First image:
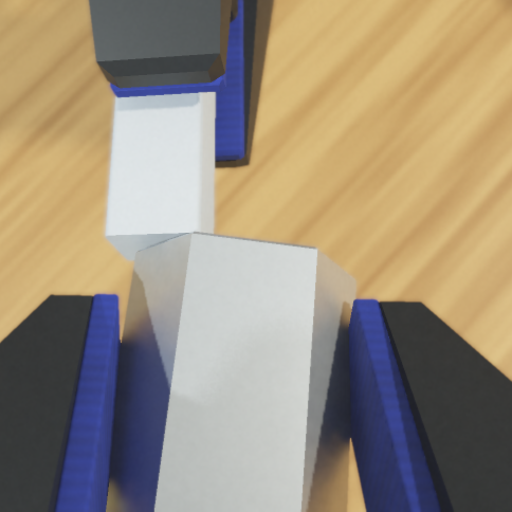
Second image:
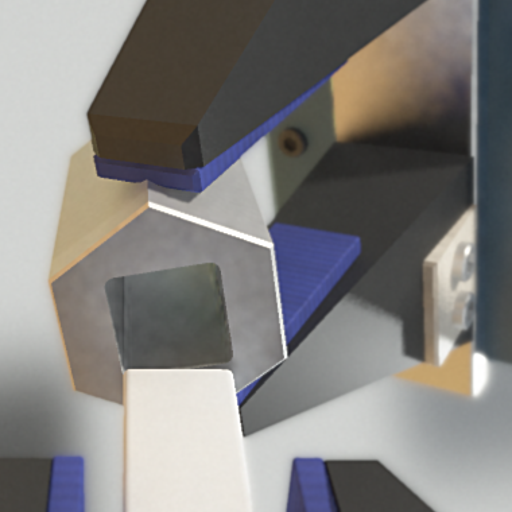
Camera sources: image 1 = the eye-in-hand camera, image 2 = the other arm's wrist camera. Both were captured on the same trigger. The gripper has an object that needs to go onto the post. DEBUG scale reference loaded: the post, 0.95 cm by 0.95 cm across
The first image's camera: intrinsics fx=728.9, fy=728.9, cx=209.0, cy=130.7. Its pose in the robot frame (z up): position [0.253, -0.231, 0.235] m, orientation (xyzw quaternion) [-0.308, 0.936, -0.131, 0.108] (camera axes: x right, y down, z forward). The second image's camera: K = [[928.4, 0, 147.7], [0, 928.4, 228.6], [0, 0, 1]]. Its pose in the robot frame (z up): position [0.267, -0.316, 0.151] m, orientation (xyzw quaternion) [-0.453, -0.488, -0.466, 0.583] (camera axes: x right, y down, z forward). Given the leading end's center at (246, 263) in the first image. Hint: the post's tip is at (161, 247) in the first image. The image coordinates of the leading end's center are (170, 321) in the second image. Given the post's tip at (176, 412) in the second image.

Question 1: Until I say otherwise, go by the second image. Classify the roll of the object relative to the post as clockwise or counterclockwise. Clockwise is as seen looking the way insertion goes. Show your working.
Across its leading end, its midline runs from (60, 339) to (280, 304)
Matched to the post, that would run from (57, 320) to (281, 322)
So it's rolled about 11° clockwise
Final answer: clockwise

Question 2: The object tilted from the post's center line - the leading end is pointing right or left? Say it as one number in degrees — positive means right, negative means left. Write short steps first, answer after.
Leading end at (170, 321)
30 mm back along its center line: (158, 198)
If it were straight, that would be at (160, 171)
The difference has a component of 3.3 px left
At about 8.7 px/mm, that's 3.3 / 8.7 = 0.4 mm
Its rear end leans asin(0.4 / 30) = 1° that way, so its leading end points right
Final answer: 1

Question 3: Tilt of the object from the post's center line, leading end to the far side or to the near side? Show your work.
Leading end at (170, 321)
30 mm back along its center line: (158, 198)
If it were straight, that would be at (160, 171)
The difference has a component of 25.8 px to the far side
At about 7.81 px/mm, that's 25.8 / 7.81 = 3.3 mm
Its rear end leans asin(3.3 / 30) = 6° that way, so its leading end points to the near side
Final answer: near side

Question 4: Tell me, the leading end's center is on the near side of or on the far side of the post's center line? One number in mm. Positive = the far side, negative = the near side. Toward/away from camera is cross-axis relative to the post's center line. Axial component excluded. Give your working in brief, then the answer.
The second image: leading end at (170, 321), post at (176, 412)
The first image: leading end at (246, 263), post at (161, 247)
Let g be the gap along the axis, d the offset away from the second image's camera, and s the offset to the right in the second image
s ≈ -0.1 mm
In the second image it looks 7.6 mm out along the axis: 0.65 g - 0.76 d = 7.6
In the first image it looks 1.3 mm out along the axis: 0.96 g + 0.04 d - 0.27 s = 1.3
Solving: g = 1.7 mm, d = -8.6 mm
Final answer: -8.6
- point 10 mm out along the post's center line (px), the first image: (157, 349)
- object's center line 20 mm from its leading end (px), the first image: (223, 484)
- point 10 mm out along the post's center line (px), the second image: (172, 345)
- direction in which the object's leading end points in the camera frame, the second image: [0.02, 0.38, -0.92]
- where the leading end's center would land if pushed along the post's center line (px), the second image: (170, 333)
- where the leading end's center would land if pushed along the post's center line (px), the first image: (246, 247)
